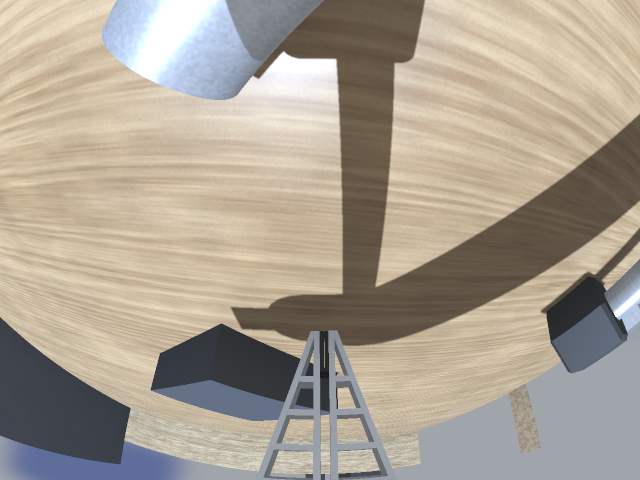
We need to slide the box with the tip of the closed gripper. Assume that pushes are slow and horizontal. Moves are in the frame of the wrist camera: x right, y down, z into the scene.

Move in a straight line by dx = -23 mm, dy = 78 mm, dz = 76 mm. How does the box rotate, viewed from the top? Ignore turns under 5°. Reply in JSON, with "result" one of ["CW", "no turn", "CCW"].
{"result": "CW"}
